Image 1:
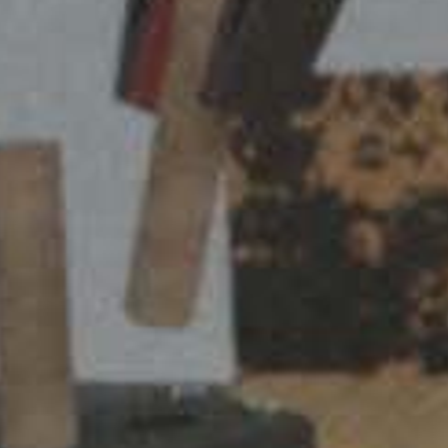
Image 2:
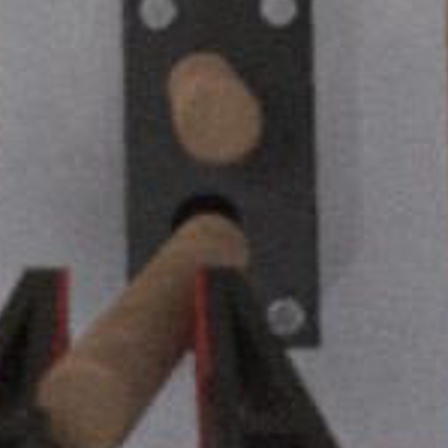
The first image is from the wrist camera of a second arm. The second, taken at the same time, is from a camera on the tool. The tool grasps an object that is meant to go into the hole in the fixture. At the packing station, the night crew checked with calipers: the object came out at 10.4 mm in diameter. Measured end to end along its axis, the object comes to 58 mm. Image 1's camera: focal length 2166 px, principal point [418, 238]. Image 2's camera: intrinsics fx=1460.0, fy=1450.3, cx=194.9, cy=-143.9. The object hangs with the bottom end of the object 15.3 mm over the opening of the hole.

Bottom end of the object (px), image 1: [157, 317]
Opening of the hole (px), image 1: [162, 422]
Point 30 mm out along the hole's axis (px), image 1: [151, 216]
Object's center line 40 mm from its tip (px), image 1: [207, 49]
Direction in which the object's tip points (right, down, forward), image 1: [-0.21, 0.94, 0.27]
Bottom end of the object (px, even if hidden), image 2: [212, 250]
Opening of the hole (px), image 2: [206, 228]
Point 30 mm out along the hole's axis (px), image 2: [217, 273]
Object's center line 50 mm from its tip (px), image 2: [106, 382]
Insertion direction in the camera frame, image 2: [-0.04, 0.06, 1.00]
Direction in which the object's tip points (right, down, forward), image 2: [0.24, -0.02, 0.97]
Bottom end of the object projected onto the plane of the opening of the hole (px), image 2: [207, 229]
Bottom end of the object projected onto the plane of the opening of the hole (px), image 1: [162, 421]
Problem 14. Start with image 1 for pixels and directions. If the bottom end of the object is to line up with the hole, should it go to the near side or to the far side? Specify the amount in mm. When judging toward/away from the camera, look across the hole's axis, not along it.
Near side, 0.1 mm
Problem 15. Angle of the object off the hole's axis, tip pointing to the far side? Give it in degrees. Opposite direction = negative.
11
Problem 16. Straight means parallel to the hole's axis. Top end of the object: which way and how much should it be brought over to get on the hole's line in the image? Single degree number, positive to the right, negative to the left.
-13°
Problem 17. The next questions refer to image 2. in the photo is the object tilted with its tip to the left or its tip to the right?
right
